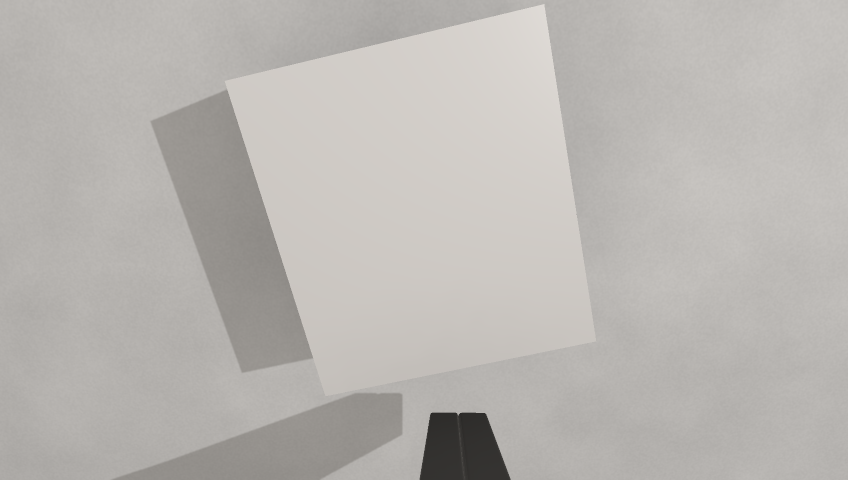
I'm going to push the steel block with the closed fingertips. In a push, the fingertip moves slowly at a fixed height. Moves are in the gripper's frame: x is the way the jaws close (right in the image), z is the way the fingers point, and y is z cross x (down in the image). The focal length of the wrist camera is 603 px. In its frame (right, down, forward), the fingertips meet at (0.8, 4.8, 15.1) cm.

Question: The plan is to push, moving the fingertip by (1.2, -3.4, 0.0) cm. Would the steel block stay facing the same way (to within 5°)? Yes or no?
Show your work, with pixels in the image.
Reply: The push goes from (457, 433) to (513, 311).
In the image, it goes mostly up.
The center of mass is at (423, 199). Projected to the push's height, it's at (423, 207).
The push's line passes right of the center of mass.
Pushing up, right of the center of mass, turns it counterclockwise.
Answer: No

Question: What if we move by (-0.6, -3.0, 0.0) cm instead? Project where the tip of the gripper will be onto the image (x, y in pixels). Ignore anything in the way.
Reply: (433, 322)

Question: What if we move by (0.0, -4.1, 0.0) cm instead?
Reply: (462, 282)

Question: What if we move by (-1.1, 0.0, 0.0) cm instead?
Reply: (414, 433)

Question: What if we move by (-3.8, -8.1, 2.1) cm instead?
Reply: (304, 94)
